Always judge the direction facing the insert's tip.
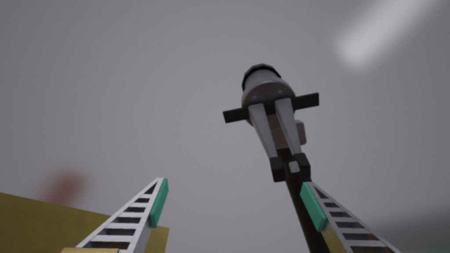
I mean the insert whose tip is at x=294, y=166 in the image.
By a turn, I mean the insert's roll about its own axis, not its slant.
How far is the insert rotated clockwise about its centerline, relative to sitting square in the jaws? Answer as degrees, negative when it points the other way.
-4
